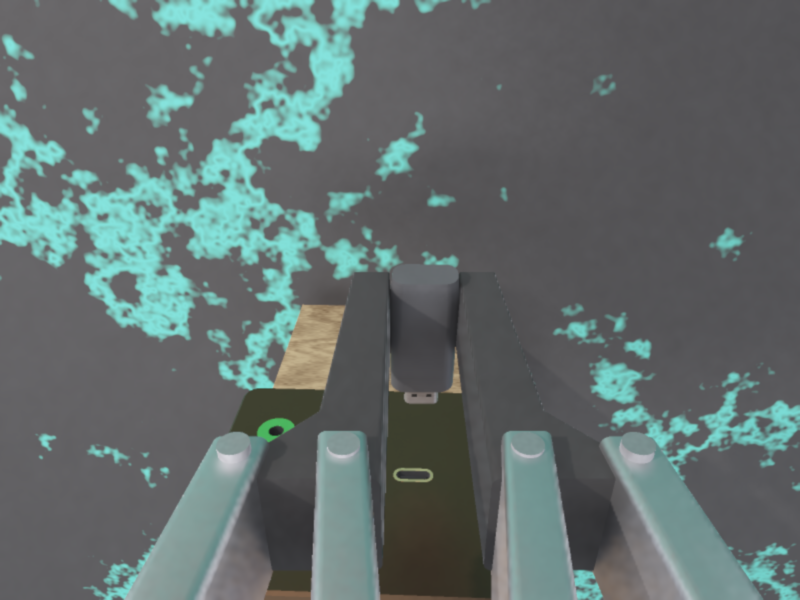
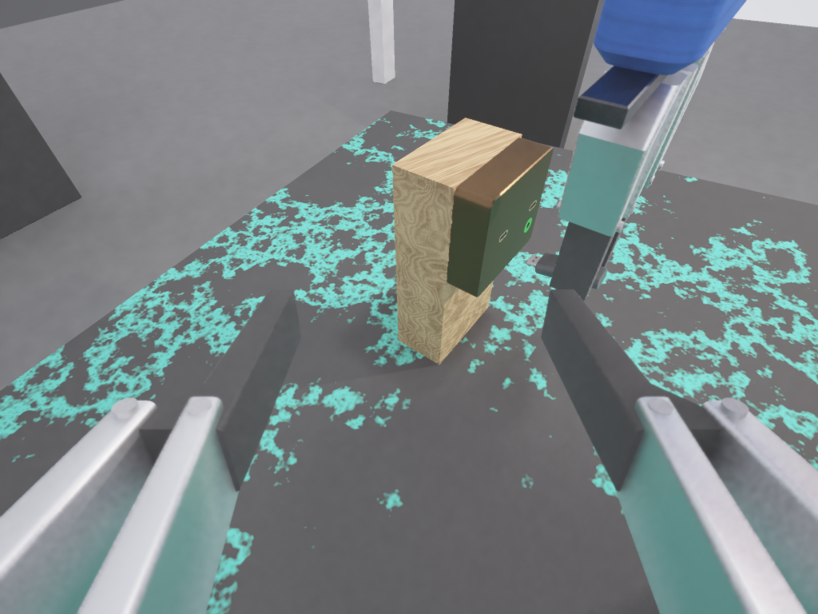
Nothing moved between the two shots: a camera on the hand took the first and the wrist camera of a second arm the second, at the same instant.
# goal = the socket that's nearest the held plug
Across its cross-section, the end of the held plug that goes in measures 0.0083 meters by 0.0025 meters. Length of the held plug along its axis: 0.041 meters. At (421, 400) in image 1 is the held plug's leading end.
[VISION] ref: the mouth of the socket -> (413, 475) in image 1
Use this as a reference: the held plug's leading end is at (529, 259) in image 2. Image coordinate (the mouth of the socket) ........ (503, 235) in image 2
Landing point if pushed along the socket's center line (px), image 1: (420, 455)
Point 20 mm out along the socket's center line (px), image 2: (535, 249)
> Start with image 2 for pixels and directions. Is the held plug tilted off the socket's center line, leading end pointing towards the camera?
No
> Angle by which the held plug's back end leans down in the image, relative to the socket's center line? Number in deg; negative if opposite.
-8
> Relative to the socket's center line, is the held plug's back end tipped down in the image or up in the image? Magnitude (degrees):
8° up
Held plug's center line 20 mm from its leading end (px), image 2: (563, 268)
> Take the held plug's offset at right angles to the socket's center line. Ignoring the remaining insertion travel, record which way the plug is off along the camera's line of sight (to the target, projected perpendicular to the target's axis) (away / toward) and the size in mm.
Away, 3.2 mm
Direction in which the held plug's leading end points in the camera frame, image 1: [0.00, 0.76, 0.66]
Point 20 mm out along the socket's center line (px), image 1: (413, 415)
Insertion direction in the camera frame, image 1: [0.00, 0.86, 0.50]
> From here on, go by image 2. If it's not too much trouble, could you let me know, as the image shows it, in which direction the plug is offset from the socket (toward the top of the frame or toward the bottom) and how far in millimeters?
Toward the bottom of the frame, 6.6 mm
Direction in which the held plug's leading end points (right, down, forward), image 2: [-0.78, -0.31, 0.55]
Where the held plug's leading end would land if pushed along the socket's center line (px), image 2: (500, 247)
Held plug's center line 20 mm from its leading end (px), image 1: (423, 344)
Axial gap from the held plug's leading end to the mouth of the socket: 18.9 mm
